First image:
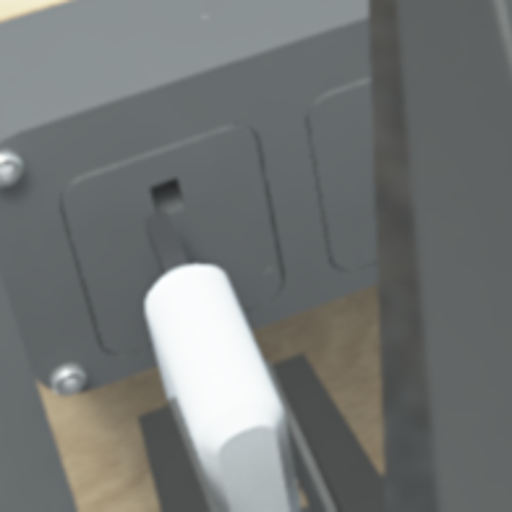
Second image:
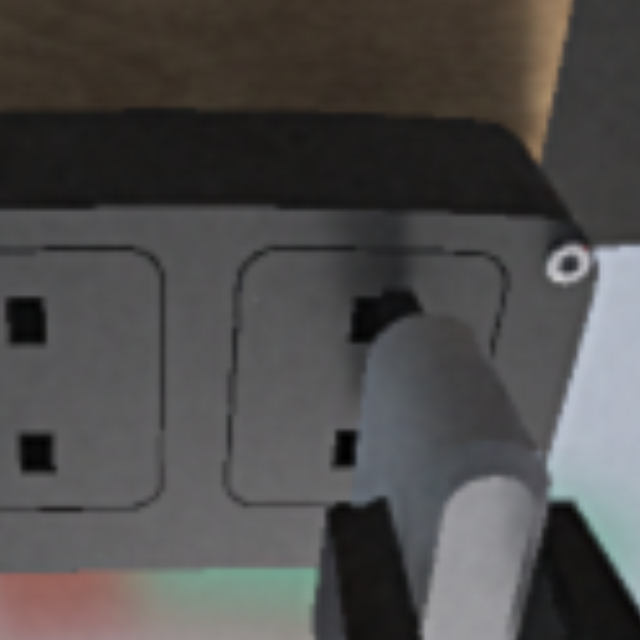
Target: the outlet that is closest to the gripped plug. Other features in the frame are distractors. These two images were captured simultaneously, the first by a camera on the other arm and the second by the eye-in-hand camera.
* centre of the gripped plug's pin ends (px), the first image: (166, 264)
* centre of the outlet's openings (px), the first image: (178, 243)
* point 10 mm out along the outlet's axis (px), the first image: (194, 282)
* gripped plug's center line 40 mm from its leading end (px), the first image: (242, 455)
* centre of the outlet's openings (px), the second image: (360, 387)
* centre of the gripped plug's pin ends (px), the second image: (386, 383)
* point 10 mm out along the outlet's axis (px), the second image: (372, 434)
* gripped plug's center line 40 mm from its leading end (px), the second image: (454, 573)
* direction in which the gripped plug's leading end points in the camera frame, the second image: [-0.09, -0.61, 0.79]
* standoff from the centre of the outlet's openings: 1.8 mm
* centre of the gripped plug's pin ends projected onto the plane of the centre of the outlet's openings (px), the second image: (383, 375)
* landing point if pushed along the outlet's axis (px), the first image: (164, 257)
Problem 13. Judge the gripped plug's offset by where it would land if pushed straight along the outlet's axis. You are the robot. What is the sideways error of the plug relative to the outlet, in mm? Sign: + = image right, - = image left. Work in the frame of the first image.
-3.2 mm
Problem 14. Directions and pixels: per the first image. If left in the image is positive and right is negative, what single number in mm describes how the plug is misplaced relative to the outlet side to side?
+3.2 mm
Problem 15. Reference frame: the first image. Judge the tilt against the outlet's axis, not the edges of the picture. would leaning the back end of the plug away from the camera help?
no
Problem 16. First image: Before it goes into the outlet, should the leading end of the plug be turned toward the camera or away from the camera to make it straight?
away
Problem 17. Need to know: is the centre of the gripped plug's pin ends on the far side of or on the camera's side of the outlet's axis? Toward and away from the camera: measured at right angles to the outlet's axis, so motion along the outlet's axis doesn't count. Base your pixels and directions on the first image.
far side
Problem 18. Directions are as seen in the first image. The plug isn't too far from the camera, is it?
Yes, it is.
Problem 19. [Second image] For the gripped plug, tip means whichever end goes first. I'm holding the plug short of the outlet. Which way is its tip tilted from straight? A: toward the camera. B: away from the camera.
B
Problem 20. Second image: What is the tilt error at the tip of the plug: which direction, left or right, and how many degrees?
Left, 2°
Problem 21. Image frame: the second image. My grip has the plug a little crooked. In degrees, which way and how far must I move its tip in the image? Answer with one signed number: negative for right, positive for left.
-2°
